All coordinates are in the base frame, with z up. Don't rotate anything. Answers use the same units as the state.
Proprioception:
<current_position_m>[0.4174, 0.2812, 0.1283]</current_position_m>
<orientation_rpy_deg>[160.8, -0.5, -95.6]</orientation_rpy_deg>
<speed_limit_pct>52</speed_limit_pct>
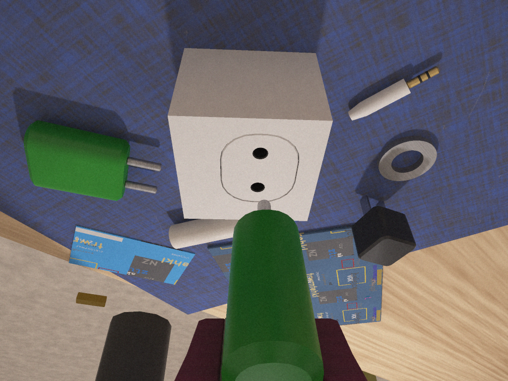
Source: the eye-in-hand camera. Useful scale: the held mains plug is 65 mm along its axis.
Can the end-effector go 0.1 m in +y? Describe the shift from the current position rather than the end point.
[0.0000, 0.1000, 0.0000]
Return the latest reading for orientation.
[160.8, -0.5, -95.6]
